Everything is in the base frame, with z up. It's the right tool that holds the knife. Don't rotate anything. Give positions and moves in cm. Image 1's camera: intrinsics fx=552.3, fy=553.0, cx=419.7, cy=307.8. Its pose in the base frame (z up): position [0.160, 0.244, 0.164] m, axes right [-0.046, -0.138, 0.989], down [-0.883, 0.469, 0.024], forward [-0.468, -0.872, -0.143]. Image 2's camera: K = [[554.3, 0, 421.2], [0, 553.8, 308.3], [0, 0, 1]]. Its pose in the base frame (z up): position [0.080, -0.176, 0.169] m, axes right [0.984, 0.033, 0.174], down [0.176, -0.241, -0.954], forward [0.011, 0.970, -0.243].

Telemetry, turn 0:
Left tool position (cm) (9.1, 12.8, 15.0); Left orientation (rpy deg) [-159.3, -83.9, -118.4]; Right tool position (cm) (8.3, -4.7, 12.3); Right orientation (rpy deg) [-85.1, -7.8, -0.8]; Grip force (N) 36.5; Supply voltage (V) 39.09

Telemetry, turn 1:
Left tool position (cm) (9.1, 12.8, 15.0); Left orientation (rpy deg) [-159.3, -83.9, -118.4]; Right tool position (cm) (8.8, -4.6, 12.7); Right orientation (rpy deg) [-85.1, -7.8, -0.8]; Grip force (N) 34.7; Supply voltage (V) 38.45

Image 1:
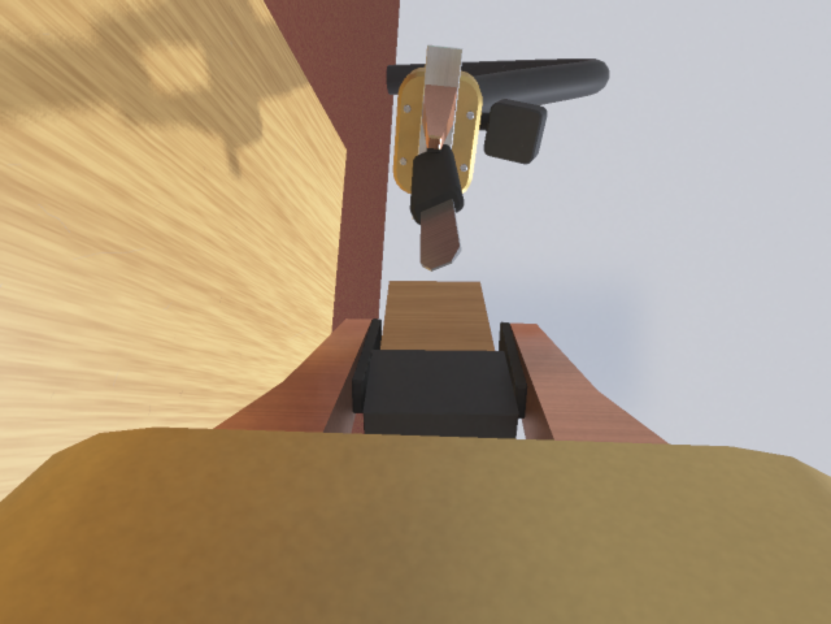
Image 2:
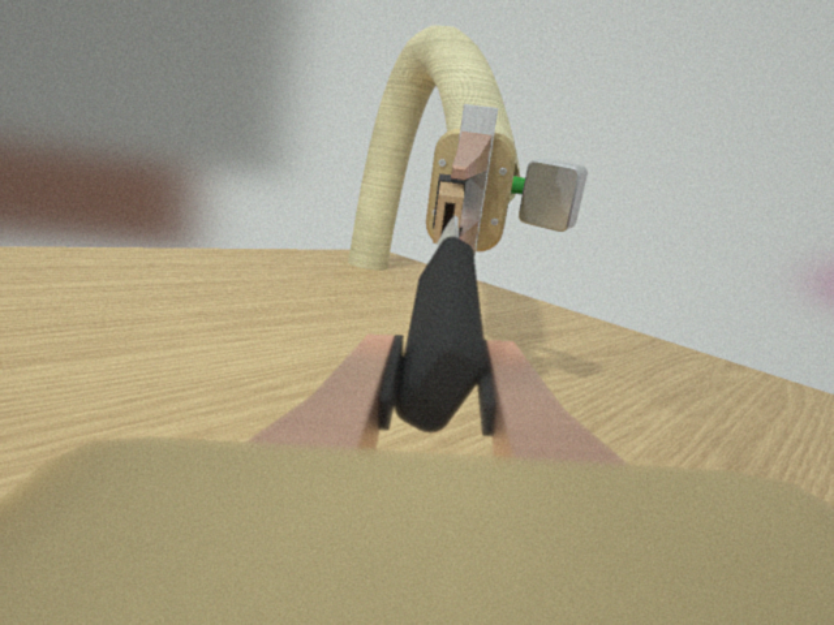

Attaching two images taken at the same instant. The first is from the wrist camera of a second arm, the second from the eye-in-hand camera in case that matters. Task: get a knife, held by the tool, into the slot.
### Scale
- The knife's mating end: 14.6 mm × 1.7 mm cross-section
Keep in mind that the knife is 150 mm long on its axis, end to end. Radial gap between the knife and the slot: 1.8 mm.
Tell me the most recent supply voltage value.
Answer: 38.45 V
